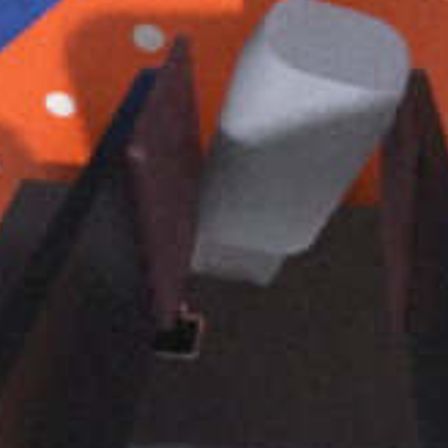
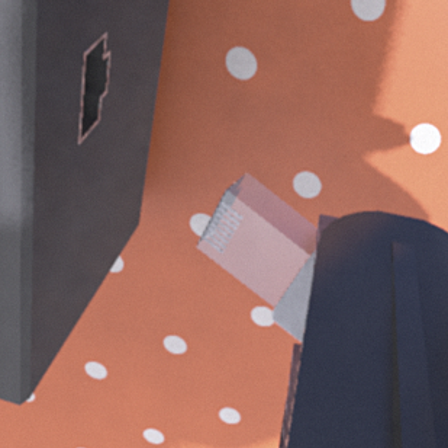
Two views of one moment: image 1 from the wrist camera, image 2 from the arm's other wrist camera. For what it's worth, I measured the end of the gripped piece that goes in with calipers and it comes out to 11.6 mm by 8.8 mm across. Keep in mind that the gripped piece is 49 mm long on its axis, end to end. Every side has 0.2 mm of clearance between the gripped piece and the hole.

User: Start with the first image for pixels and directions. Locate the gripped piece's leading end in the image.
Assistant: [232, 258]

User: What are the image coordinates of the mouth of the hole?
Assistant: [161, 334]

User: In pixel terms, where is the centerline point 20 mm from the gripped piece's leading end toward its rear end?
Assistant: [264, 192]

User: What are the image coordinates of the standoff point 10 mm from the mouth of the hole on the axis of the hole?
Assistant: [158, 296]

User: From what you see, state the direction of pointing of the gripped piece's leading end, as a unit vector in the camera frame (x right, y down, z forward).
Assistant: [-0.32, 0.58, 0.75]

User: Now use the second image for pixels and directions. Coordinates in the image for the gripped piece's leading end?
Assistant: [220, 209]

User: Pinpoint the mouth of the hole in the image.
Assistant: [92, 89]

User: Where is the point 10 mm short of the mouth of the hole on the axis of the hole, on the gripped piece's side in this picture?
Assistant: [164, 116]

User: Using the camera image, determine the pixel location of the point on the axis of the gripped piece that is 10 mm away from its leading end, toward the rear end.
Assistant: [275, 252]

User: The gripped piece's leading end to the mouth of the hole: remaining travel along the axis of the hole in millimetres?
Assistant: 19.9 mm

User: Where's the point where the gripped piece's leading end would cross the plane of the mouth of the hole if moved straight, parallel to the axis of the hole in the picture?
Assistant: [87, 162]

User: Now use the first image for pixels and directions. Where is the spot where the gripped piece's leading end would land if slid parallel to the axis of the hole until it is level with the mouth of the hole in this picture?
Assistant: [230, 337]

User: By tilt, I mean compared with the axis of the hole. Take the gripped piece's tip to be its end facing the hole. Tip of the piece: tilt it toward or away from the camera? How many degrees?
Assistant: Toward, 16°

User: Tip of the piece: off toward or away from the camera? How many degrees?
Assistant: Away, 16°

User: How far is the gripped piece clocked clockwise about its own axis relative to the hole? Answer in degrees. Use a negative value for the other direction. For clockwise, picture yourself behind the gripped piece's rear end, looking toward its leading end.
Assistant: 0

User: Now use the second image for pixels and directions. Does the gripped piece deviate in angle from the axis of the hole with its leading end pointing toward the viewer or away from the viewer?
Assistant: away

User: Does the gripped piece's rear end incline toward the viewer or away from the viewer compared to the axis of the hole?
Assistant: toward
